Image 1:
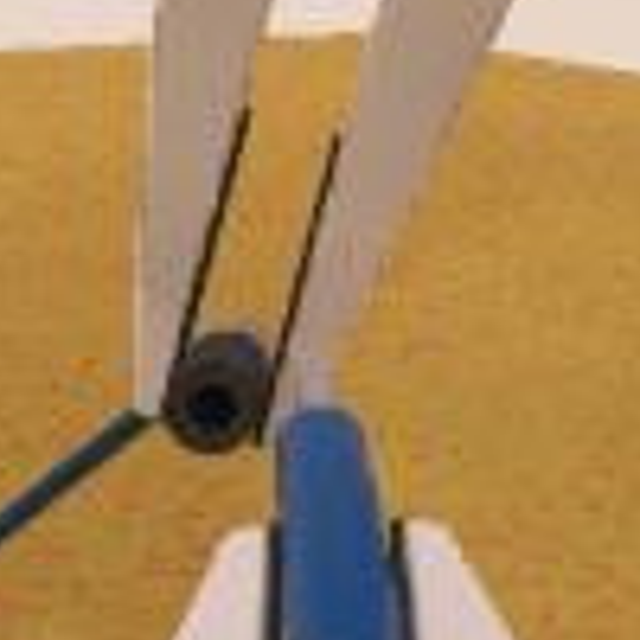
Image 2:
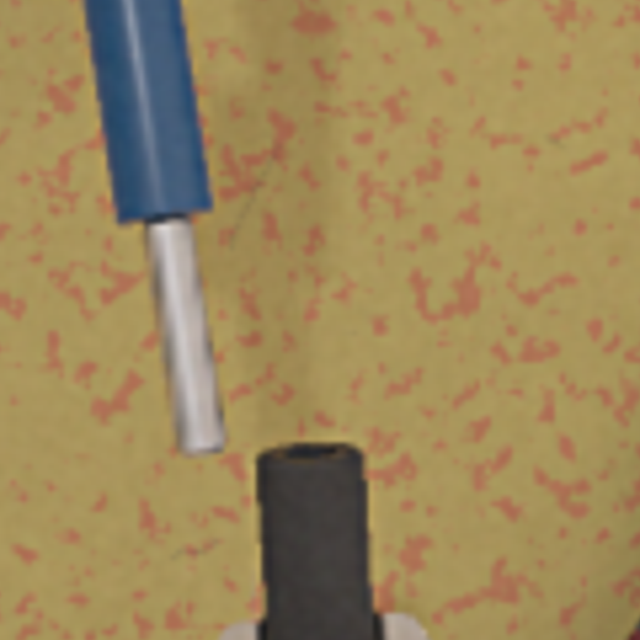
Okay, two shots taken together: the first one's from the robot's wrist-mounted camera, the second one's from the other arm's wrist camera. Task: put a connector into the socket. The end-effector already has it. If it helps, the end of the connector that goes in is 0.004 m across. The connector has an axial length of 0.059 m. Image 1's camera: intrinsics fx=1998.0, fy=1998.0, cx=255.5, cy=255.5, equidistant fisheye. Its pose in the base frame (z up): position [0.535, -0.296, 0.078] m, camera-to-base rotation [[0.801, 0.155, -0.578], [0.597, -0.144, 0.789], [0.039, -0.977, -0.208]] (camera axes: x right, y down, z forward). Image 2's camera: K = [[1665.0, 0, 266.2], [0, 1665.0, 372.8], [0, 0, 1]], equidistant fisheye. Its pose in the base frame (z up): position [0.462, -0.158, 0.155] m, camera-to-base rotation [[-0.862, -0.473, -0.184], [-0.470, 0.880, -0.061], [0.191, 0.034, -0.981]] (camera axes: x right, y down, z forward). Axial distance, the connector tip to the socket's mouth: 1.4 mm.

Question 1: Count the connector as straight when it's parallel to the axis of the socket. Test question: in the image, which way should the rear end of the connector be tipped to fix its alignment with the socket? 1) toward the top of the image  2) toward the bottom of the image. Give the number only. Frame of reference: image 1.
1

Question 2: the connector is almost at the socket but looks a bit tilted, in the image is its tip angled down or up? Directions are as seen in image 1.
its tip is angled up.

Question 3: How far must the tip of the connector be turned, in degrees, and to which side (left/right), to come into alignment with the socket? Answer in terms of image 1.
3.2 degrees, right

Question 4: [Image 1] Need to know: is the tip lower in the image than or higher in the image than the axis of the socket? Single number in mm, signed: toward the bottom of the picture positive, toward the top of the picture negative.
-3

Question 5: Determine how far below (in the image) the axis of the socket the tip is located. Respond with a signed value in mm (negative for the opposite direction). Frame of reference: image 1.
-3

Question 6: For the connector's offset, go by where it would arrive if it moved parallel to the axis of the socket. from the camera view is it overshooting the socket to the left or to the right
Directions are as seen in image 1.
to the right

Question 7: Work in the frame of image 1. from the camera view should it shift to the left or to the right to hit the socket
to the left
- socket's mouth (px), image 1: (210, 408)
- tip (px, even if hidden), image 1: (313, 378)
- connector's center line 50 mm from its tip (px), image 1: (341, 623)
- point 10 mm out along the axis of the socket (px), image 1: (202, 428)
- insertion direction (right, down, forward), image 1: [0.05, -0.09, 0.99]
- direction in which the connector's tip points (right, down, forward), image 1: [-0.01, -0.25, 0.97]
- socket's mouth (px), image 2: (309, 452)
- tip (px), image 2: (203, 454)
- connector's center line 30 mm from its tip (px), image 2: (141, 61)
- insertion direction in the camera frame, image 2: [0.06, 0.98, 0.16]
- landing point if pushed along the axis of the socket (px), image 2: (204, 473)
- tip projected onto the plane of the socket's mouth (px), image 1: (313, 375)

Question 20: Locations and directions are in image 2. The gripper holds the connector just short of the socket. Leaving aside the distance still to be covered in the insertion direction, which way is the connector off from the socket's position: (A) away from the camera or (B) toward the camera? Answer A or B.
B

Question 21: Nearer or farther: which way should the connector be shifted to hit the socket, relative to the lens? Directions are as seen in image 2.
Farther
